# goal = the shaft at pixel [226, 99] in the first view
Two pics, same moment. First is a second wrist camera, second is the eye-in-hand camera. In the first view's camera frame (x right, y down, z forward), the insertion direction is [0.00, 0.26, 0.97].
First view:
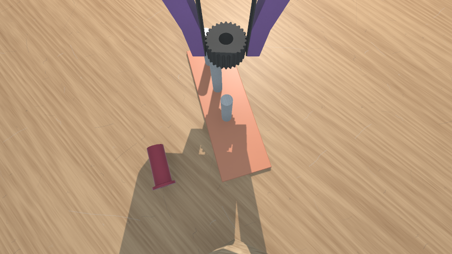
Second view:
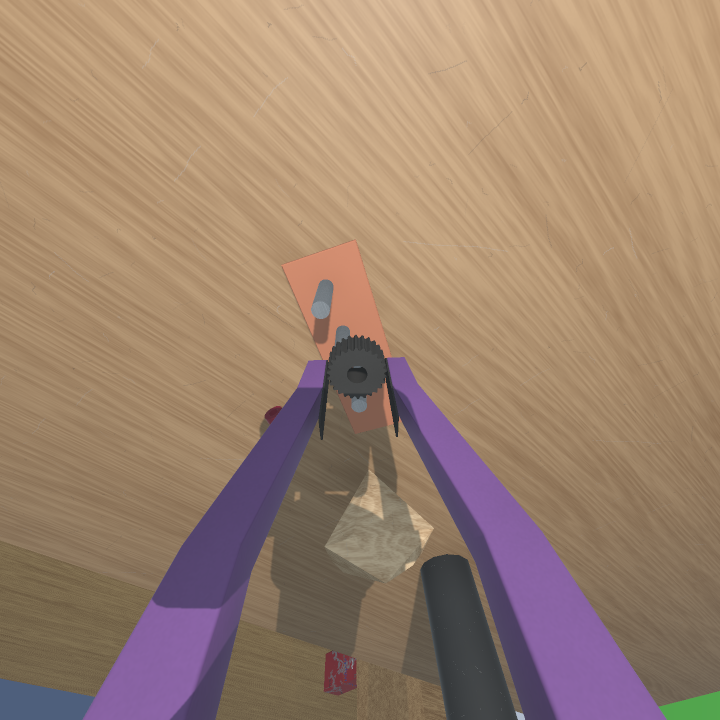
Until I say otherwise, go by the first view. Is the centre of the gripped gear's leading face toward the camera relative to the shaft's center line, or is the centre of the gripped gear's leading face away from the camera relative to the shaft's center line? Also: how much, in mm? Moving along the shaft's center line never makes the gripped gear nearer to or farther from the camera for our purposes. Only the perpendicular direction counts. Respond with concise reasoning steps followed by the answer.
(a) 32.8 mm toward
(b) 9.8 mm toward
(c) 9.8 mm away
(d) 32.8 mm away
The first view: leading end at (226, 52), shaft at (226, 99)
The second view: leading end at (356, 359), shaft at (359, 406)
Let g be the gap along the axis, d the offset away from the first view's camera, and s the offset to the right in the first view
s ≈ -0.6 mm
In the first view it looks 32.7 mm out along the axis: 0.4 g + 0.92 d + 0.01 s = 32.7
In the second view it looks -21.9 mm out along the axis: 0.62 g - 0.79 d + 0.01 s = -21.9
Solving: g = 6.4 mm, d = 32.8 mm
Answer: d
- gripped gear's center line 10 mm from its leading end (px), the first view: (226, 42)
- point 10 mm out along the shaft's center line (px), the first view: (226, 93)
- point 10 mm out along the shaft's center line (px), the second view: (359, 418)
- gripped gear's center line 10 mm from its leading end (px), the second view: (357, 370)
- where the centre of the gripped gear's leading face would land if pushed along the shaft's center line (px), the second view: (356, 353)
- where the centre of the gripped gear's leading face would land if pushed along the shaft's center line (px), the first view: (226, 58)
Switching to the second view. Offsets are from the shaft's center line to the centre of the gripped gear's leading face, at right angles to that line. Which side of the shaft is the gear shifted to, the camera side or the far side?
The camera side, 32.9 mm.
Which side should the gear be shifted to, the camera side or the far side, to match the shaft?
The far side, 32.9 mm.
